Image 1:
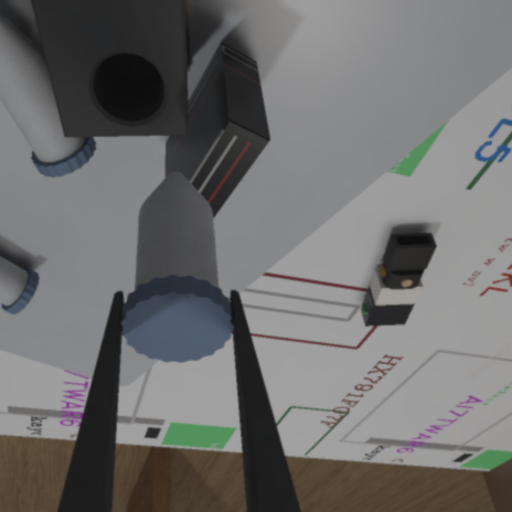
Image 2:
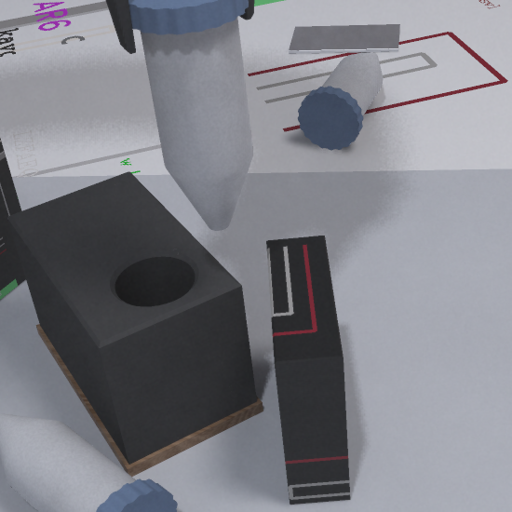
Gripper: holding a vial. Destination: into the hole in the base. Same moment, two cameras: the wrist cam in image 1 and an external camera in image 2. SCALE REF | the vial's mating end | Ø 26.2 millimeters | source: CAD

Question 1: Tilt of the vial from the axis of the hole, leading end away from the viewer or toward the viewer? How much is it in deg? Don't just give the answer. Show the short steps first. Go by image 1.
Leading end at [175, 178]
50 mm back along its center line: [176, 272]
If it were straight, that would be at [175, 276]
The difference has a component of 4.5 px toward the viewer
At about 2.11 px/mm, that's 4.5 / 2.11 = 2.1 mm
Its back end leans asin(2.1 / 50) = 2° that way, so its leading end points away from the viewer
Answer: 2 deg away

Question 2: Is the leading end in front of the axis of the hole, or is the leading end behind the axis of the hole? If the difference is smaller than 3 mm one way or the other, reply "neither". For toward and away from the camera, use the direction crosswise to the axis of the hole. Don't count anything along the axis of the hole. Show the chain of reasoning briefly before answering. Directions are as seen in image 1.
Image 1: leading end at [175, 178], hole at [128, 91]
Image 2: leading end at [219, 224], hole at [154, 277]
Let g be the gap along the axis, d the offset away from image 1's camera, and s the offset to the right in image 1
s ≈ 19.1 mm
In image 1 it looks 27.1 mm out along the axis: 0.5 g + 0.86 d - 0.08 s = 27.1
In image 2 it looks 11.9 mm out along the axis: 0.8 g - 0.59 d + 0.12 s = 11.9
Solving: g = 25.6 mm, d = 18.4 mm
Answer: Behind
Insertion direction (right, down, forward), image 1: [-0.04, -0.81, 0.59]
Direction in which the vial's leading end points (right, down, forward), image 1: [-0.05, -0.78, 0.62]
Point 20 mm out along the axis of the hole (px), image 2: [144, 228]
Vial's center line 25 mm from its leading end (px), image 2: [208, 152]
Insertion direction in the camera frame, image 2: [0.09, 0.79, 0.60]
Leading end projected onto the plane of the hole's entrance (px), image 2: [228, 290]
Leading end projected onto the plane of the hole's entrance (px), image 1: [175, 138]

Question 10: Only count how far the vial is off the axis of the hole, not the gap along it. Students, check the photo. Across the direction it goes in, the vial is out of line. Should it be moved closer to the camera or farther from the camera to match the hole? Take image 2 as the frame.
Farther
